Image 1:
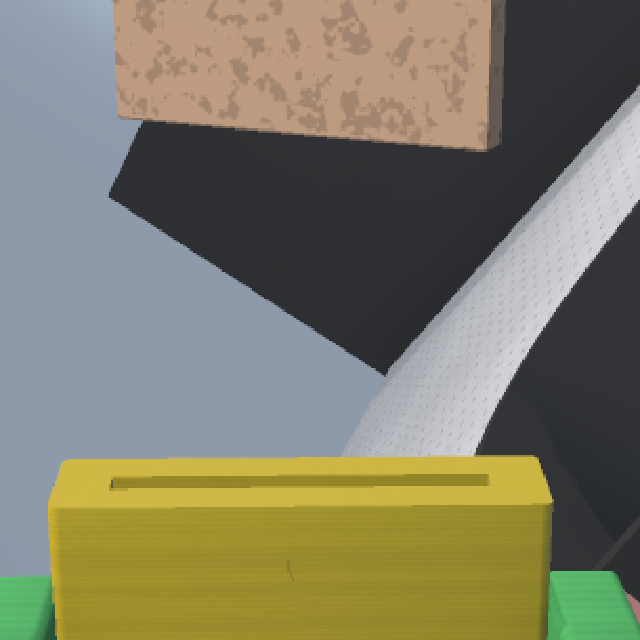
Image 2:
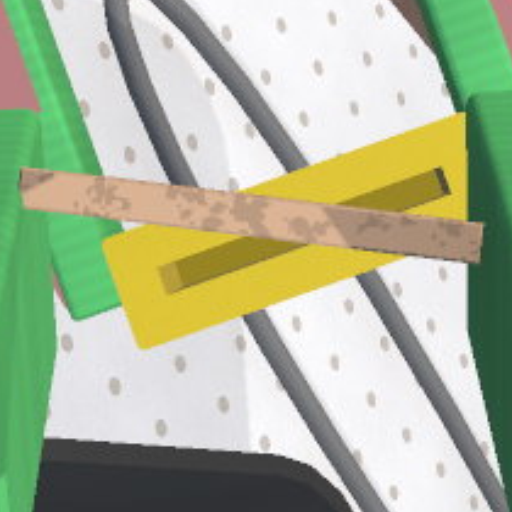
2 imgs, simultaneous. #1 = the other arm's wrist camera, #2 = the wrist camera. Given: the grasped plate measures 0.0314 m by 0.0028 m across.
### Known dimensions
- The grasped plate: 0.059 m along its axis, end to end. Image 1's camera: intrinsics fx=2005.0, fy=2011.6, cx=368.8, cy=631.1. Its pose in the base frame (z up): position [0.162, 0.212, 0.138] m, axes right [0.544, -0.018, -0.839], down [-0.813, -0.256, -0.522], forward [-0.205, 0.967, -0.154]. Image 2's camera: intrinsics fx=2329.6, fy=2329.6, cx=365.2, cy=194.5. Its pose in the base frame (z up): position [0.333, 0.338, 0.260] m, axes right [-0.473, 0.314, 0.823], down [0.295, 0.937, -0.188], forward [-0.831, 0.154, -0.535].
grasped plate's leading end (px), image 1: [303, 132]
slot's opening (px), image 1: [301, 481]
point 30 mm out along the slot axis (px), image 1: [297, 115]
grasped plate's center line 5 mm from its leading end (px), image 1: [302, 65]
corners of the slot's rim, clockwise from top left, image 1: [112, 476], [488, 473], [491, 485], [109, 489]
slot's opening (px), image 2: [304, 230]
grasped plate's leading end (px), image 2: [283, 213]
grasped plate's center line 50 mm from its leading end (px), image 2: [256, 215]
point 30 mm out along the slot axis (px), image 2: [296, 236]
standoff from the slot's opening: 29 mm
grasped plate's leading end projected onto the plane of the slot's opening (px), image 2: [292, 210]
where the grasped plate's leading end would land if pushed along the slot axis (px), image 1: [306, 490]
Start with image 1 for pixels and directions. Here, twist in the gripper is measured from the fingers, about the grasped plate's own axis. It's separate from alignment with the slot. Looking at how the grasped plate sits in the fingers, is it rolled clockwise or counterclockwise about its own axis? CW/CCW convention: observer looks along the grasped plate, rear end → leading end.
clockwise
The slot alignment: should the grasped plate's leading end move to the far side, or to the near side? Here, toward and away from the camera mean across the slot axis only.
far side
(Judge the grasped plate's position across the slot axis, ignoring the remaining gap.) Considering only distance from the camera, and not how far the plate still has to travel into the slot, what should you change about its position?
Move it farther from the camera
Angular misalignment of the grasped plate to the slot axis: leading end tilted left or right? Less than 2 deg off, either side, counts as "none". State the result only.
none
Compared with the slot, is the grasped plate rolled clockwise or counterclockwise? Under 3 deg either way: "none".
clockwise
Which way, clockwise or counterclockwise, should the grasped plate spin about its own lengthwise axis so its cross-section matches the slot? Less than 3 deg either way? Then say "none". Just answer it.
counterclockwise
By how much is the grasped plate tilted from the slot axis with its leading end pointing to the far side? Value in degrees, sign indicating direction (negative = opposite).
0
